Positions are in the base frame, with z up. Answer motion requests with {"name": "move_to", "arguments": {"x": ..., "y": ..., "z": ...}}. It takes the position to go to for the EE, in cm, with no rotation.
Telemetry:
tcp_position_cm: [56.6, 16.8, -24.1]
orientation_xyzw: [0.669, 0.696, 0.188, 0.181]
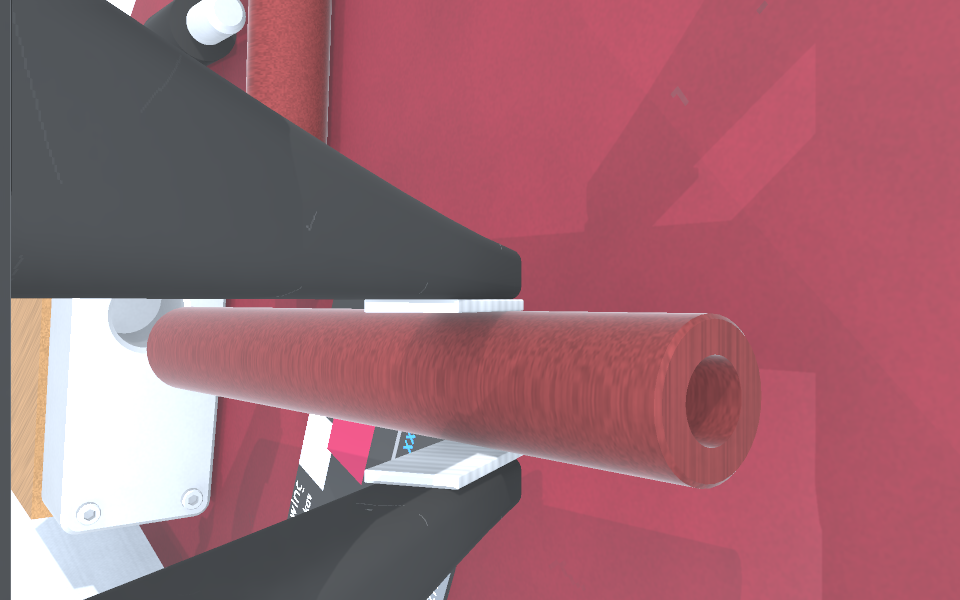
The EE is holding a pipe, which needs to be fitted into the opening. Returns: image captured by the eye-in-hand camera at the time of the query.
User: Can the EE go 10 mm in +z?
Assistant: {"name": "move_to", "arguments": {"x": 56.6, "y": 16.8, "z": -23.1}}
